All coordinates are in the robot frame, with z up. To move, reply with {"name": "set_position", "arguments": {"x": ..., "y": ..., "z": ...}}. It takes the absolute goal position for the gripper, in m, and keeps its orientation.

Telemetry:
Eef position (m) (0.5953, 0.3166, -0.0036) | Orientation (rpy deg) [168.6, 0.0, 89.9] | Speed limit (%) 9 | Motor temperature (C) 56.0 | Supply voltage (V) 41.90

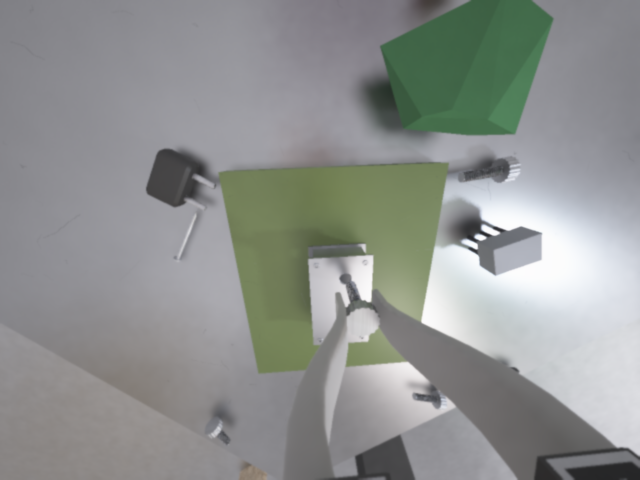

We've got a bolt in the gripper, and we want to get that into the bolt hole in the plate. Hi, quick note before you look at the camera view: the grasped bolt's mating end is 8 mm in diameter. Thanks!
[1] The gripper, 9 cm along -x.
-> {"name": "set_position", "arguments": {"x": 0.5053, "y": 0.3166, "z": -0.0036}}
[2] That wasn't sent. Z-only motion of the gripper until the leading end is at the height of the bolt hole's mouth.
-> {"name": "set_position", "arguments": {"x": 0.5953, "y": 0.3166, "z": -0.0110}}
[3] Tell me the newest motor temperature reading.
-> 56.0 C
